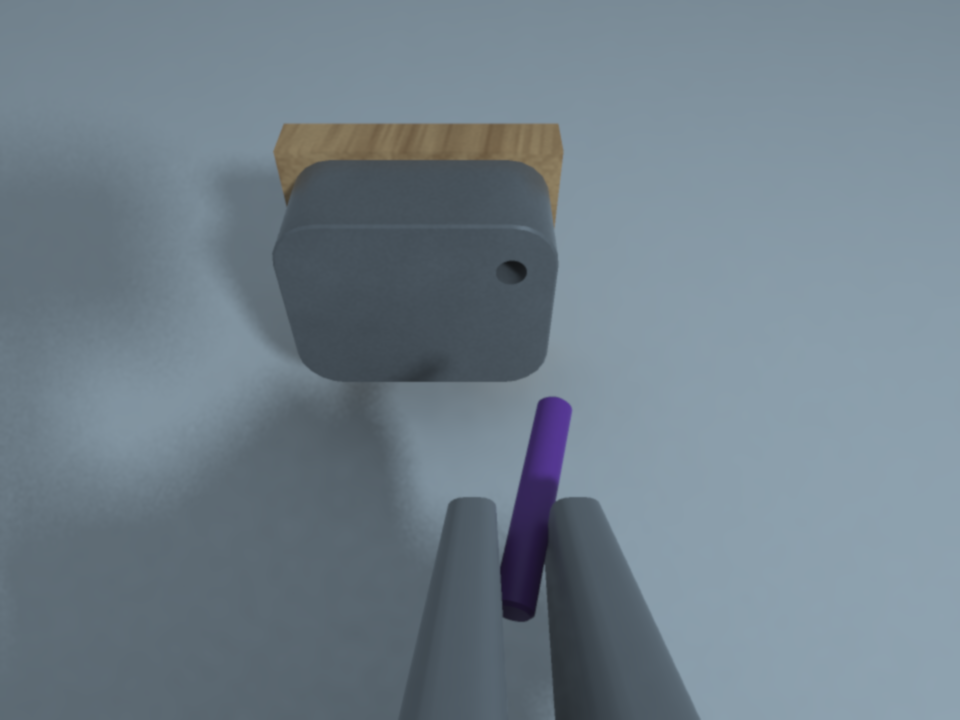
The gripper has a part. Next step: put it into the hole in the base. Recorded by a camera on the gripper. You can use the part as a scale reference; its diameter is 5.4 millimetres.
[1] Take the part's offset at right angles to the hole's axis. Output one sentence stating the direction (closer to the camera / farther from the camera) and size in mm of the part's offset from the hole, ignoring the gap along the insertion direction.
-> The part is 1 mm closer to the camera.

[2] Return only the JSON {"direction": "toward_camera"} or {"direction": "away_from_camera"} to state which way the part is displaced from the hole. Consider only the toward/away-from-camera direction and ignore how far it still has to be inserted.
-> {"direction": "toward_camera"}

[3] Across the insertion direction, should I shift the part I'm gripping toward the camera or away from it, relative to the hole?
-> I should shift it away from the camera.

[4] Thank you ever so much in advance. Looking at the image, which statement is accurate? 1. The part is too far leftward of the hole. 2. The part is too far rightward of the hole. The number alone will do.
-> 2

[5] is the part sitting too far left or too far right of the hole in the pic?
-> too far right

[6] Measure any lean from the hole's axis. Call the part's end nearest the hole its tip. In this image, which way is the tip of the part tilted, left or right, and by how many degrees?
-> Right, 14.1 degrees

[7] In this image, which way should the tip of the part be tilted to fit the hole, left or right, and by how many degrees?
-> Left, 14.1 degrees

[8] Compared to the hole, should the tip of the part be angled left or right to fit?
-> Left.
